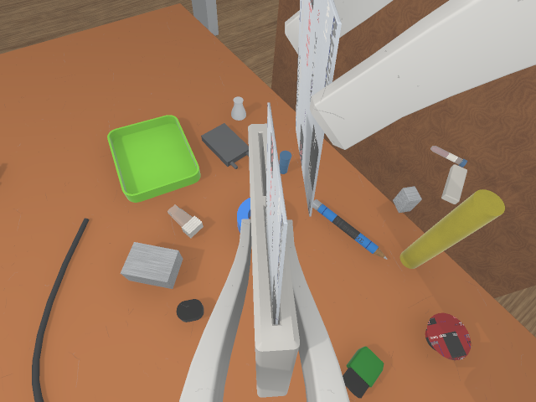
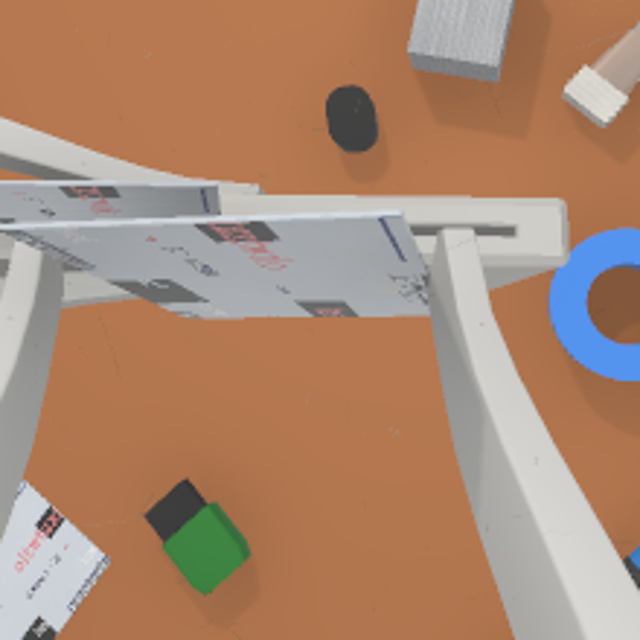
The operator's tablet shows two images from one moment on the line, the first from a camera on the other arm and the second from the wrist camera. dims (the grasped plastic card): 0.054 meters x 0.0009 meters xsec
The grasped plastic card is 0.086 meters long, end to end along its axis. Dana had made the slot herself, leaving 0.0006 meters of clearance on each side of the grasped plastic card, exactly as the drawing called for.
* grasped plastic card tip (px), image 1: (302, 168)
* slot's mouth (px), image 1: (262, 159)
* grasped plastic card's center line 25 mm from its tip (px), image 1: (305, 133)
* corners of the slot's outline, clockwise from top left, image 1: (258, 132), (262, 132), (268, 194), (263, 194)
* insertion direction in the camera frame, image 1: [-0.02, 0.70, 0.71]
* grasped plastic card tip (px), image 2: (312, 315)
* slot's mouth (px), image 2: (387, 229)
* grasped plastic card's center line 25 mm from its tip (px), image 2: (287, 295)
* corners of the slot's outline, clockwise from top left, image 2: (259, 222), (515, 226), (515, 236), (259, 232)
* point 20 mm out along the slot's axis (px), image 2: (401, 215)
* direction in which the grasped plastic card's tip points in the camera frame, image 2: [0.26, 0.27, 0.93]
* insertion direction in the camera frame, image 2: [0.01, 0.19, 0.98]
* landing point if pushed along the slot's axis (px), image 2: (310, 316)
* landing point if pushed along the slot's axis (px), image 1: (301, 178)

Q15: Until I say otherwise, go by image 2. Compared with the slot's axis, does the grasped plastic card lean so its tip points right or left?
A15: right

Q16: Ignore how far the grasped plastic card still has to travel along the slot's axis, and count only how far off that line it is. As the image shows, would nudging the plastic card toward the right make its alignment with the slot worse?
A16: No

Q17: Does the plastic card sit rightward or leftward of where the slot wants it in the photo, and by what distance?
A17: Leftward, 16.7 mm

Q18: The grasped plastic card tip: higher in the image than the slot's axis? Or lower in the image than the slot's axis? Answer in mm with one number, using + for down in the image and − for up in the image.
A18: 18.6

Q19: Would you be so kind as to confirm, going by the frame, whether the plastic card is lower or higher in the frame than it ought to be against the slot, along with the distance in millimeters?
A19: Lower, 18.6 mm

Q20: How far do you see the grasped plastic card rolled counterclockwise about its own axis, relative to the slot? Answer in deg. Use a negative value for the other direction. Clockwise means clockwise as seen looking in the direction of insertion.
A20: 0

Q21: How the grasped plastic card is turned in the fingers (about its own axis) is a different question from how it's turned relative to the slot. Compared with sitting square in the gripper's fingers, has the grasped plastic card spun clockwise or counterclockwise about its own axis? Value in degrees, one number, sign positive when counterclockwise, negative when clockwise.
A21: -1

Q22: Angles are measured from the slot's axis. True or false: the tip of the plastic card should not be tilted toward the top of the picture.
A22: False

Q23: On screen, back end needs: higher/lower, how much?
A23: Lower, 5°

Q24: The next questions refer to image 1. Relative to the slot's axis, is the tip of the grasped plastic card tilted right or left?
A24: right
